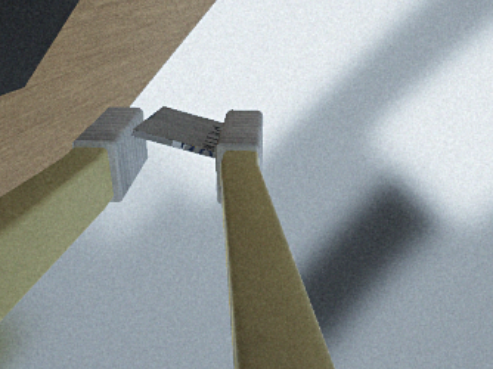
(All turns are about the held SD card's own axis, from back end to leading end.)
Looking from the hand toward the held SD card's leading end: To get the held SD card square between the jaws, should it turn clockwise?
no
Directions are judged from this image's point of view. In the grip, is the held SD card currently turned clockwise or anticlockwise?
clockwise
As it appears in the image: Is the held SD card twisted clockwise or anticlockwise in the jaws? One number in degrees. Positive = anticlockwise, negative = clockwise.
-15
